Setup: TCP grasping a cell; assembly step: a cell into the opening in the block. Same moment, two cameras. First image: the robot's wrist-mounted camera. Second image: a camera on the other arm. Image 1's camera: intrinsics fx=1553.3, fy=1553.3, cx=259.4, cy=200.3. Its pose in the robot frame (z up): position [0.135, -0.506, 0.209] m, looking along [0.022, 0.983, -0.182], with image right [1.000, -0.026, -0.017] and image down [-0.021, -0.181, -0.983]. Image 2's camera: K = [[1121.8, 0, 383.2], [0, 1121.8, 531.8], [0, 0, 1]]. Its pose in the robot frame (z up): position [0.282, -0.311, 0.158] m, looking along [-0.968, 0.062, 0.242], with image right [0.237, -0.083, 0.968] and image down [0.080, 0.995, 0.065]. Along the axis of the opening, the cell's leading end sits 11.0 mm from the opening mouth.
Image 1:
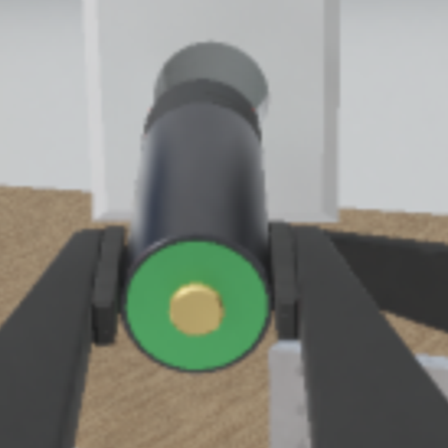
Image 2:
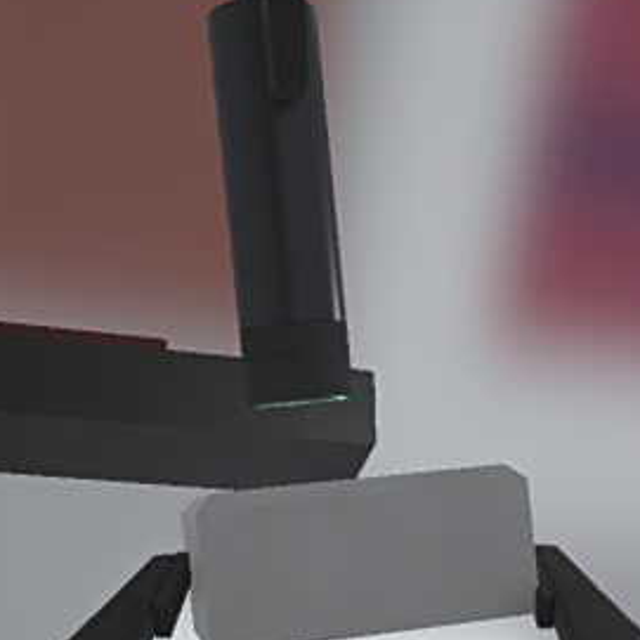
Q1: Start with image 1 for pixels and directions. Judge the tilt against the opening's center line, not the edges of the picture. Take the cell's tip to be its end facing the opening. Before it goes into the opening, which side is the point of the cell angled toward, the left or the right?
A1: It's angled toward the left.
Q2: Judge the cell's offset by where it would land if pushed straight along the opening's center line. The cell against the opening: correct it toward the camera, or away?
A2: toward the camera
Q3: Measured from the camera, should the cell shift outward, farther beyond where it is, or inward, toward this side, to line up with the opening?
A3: Inward
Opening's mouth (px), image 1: (211, 97)
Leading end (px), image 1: (202, 134)
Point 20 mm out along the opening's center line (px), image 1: (199, 147)
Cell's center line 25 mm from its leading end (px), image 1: (200, 208)
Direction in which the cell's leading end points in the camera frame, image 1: [-0.02, -0.36, 0.93]
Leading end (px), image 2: (300, 403)
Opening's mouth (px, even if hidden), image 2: (319, 484)
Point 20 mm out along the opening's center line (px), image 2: (303, 334)
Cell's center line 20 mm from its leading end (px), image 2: (285, 250)
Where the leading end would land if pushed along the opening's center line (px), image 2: (309, 485)
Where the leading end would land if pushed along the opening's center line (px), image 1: (209, 107)
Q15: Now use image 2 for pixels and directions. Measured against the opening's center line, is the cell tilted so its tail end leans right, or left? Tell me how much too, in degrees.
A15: 0°
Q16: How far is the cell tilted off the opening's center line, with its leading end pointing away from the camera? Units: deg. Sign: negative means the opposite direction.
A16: 4
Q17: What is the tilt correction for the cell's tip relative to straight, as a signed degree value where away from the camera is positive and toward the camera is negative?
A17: -4°
